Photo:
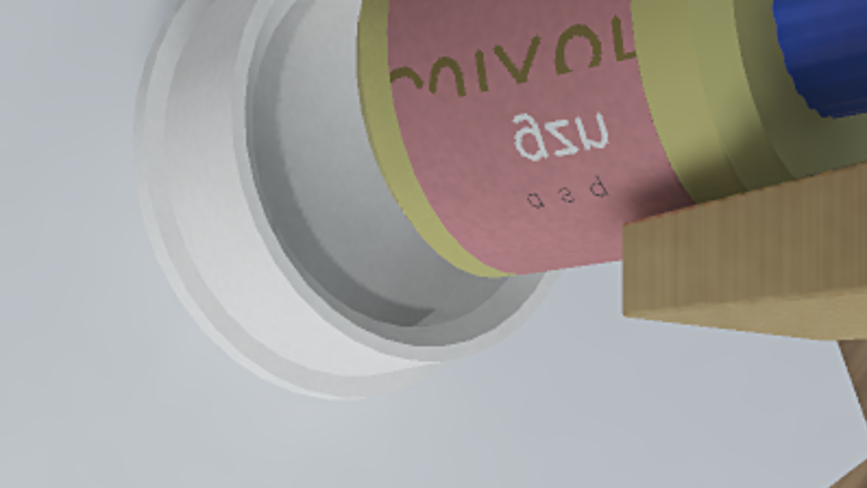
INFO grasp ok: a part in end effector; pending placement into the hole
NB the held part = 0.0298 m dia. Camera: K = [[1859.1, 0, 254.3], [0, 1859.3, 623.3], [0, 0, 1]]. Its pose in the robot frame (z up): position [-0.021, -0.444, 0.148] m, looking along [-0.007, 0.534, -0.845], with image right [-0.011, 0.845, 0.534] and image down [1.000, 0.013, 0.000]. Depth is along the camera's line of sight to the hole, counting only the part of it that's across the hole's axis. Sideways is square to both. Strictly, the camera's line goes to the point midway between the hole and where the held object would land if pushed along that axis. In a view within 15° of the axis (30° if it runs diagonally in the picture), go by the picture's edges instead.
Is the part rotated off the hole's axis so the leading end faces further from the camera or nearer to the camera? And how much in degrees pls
14° nearer

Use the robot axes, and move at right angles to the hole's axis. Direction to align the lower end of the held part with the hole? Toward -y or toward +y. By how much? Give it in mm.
7.4 mm +y

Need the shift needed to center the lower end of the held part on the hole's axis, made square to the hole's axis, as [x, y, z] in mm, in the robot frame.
[-0.3, 7.4, 0.0]

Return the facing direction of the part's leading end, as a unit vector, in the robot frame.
[0.00, -0.27, -0.96]

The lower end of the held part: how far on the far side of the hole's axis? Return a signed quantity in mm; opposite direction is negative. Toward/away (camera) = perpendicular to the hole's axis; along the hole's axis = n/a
-6.8

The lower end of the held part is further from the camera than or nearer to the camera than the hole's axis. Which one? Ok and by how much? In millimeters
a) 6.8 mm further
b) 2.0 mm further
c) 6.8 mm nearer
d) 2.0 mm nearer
c

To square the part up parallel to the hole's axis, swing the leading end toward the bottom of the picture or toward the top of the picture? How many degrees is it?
7° down

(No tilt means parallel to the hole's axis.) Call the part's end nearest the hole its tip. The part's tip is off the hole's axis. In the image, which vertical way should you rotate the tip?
Down
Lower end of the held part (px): [458, 90]
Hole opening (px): [417, 142]
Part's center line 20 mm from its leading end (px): [685, 38]
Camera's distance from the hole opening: 17.0 cm
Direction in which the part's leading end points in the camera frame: [-0.74, -0.01, 0.67]
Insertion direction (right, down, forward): [-0.53, 0.00, 0.85]
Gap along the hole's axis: 15.1 mm
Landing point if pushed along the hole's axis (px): [348, 133]
